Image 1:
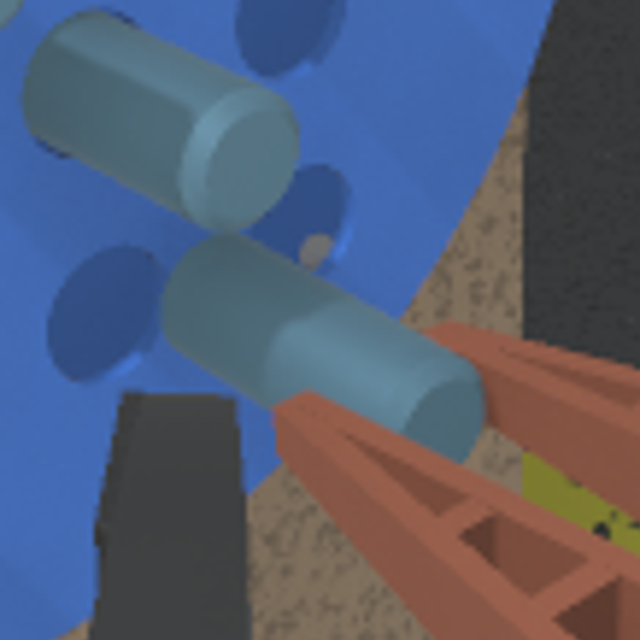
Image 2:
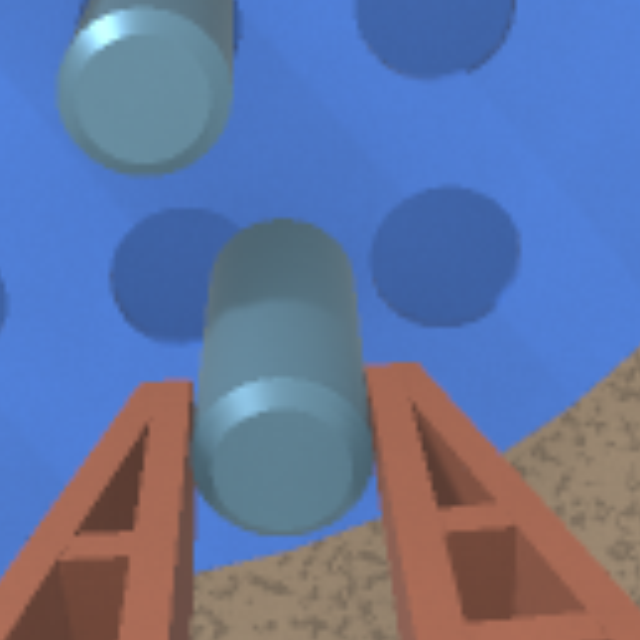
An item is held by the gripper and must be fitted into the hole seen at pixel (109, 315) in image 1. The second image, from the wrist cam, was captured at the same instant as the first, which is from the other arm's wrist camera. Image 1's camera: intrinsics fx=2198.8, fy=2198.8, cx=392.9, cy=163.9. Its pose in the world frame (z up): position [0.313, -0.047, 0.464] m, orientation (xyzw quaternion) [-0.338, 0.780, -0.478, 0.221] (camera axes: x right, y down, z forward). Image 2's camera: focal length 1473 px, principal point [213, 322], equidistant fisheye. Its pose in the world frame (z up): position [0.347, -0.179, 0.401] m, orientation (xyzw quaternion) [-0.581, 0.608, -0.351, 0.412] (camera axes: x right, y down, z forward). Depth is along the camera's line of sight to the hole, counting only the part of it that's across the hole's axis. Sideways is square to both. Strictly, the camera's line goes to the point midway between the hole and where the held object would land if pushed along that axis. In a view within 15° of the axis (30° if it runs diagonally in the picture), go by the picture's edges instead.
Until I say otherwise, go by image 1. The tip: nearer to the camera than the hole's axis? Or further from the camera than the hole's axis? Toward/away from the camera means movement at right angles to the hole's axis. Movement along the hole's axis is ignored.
Further
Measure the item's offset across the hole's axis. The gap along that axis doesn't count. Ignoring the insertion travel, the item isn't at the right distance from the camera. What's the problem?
It's too far from the camera.
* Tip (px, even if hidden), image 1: [205, 289]
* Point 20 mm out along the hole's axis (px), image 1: [217, 381]
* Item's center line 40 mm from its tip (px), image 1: [435, 427]
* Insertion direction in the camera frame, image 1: [-0.67, -0.32, 0.67]
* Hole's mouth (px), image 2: [186, 279]
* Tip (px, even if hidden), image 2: [282, 279]
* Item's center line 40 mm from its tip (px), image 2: [281, 464]
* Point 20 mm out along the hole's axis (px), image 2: [180, 357]
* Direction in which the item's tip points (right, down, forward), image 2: [0.04, -0.41, 0.91]
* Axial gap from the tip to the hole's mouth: 4.3 mm
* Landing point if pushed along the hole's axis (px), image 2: [281, 264]
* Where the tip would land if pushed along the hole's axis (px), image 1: [182, 276]
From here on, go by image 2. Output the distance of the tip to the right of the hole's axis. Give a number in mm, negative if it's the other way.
10.5
